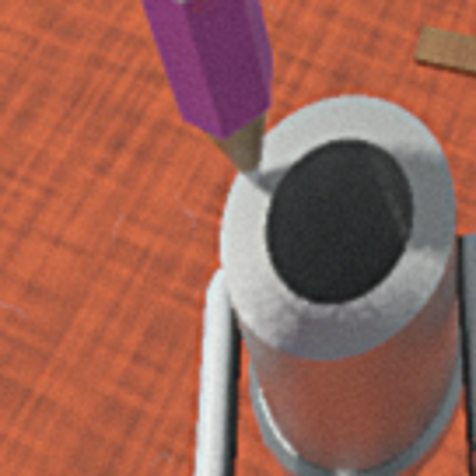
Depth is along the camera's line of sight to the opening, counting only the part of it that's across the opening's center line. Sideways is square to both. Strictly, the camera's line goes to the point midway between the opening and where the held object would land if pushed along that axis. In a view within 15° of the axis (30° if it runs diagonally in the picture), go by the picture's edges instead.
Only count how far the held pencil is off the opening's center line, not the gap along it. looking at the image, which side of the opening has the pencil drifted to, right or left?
left
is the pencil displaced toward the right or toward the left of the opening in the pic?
toward the left
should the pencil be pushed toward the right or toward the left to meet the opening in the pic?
toward the right
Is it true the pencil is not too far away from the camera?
No
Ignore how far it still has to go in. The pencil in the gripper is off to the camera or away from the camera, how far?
Away from the camera, 7.2 mm.
